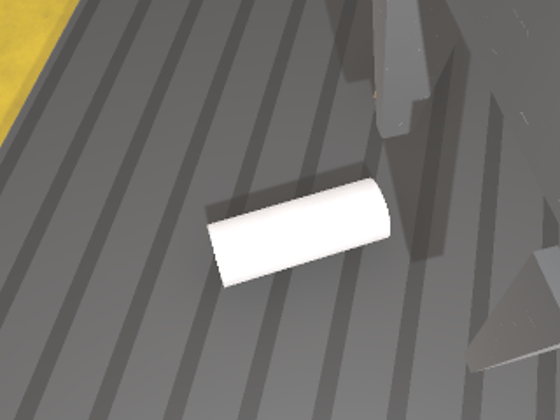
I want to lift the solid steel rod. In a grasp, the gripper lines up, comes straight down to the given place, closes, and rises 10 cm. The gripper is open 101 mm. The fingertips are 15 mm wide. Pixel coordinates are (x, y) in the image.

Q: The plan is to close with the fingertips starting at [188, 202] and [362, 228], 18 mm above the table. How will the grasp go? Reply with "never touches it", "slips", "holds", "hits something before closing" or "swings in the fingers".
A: hits something before closing
